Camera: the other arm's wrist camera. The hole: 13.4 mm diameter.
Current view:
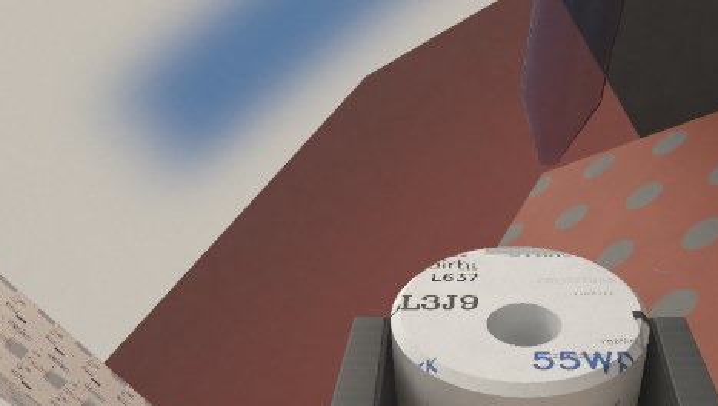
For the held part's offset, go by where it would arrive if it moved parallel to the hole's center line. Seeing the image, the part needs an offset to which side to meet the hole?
The left

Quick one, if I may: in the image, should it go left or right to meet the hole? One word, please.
left

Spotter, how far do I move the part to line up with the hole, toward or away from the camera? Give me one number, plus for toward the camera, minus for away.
-4.7 mm

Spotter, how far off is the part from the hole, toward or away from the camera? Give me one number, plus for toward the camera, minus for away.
+4.7 mm

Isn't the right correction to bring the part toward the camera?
No

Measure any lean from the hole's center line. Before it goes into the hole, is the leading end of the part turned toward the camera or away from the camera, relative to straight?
away

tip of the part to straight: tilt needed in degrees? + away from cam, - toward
-3.3°

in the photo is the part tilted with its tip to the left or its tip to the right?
left
